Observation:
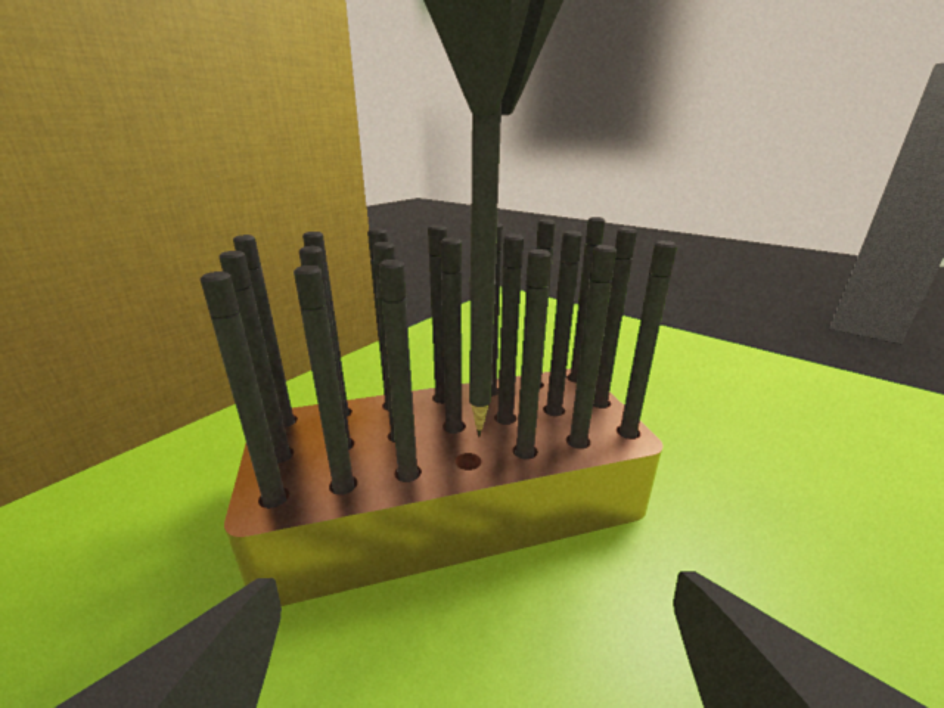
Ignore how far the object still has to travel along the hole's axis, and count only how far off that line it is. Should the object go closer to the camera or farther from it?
Farther
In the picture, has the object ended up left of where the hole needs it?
No
